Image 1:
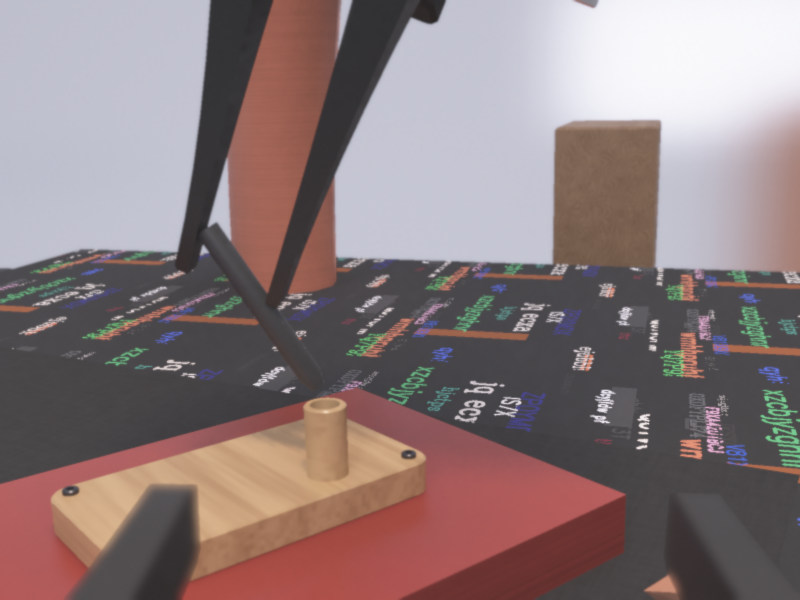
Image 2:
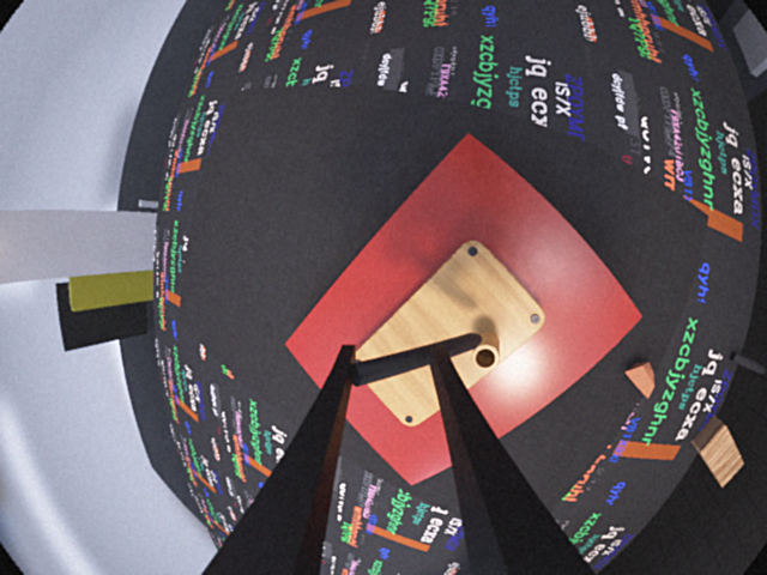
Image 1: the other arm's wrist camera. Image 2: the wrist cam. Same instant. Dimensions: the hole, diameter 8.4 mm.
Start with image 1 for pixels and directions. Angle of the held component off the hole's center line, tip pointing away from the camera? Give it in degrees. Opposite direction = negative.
-6.9
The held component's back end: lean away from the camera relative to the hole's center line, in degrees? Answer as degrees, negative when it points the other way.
+6.9
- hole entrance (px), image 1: (324, 404)
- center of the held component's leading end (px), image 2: (478, 338)
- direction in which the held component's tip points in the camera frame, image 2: [0.82, -0.07, 0.57]
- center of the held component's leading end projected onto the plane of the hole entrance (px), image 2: (478, 337)
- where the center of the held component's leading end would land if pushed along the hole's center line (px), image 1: (318, 393)
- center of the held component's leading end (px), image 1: (318, 386)
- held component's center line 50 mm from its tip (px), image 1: (215, 240)
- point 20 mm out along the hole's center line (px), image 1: (321, 333)
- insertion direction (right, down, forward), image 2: [0.38, -0.09, 0.92]
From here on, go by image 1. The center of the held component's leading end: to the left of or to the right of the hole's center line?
left
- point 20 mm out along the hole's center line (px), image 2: (482, 378)
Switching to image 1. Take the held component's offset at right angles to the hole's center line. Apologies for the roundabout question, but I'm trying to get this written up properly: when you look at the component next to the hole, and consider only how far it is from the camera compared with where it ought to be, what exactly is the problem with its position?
It's too far from the camera
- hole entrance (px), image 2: (485, 358)
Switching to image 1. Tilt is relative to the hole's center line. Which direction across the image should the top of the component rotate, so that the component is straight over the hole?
Right
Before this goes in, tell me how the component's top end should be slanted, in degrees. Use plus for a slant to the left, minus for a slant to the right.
-32.1°
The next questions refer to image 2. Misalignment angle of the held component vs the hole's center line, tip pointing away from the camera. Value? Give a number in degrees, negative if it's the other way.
-5.0
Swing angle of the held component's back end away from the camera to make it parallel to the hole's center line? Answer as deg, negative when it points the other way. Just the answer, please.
-5.0
